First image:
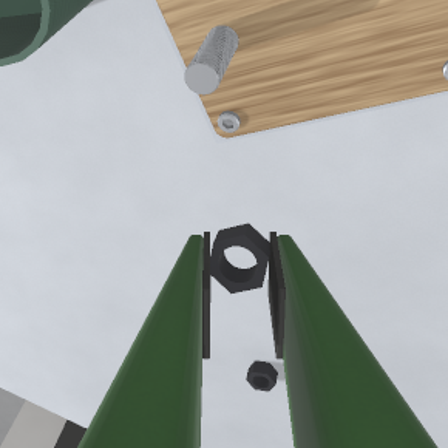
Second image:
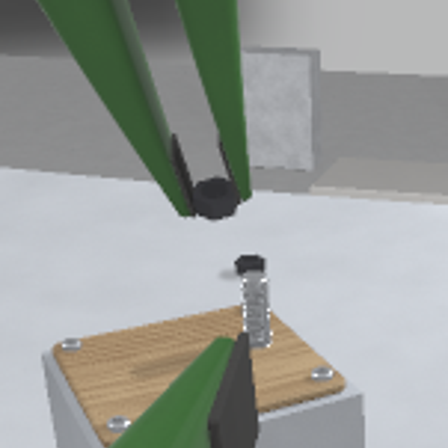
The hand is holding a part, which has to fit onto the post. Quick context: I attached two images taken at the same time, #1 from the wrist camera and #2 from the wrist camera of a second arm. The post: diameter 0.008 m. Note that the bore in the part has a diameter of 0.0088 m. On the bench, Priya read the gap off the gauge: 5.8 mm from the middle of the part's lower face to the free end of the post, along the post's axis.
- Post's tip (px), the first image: (201, 79)
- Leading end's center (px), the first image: (242, 251)
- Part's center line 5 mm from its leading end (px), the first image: (239, 261)
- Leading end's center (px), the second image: (216, 207)
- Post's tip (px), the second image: (253, 276)
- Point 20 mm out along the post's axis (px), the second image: (249, 208)
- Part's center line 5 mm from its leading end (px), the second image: (215, 194)
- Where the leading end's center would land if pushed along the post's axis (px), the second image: (217, 225)
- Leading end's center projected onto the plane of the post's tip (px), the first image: (247, 234)
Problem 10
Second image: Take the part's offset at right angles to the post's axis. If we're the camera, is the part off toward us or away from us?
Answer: away from us
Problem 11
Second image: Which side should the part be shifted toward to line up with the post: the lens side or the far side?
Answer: the lens side
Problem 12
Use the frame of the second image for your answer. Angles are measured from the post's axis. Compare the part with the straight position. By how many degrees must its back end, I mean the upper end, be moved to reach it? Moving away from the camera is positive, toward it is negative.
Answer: +18°
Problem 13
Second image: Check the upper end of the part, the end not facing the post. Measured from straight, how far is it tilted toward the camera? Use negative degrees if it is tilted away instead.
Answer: 18°
